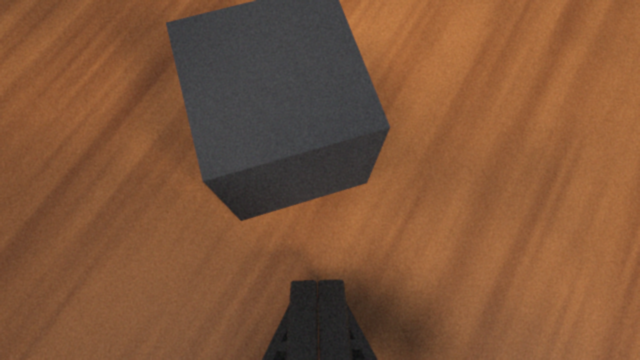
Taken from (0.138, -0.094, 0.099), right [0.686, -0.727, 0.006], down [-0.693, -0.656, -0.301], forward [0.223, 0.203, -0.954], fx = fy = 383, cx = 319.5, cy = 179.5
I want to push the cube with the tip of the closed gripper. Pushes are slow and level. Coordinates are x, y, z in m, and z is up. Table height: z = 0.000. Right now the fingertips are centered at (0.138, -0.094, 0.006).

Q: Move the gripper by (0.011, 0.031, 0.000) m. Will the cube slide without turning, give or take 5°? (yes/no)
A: no
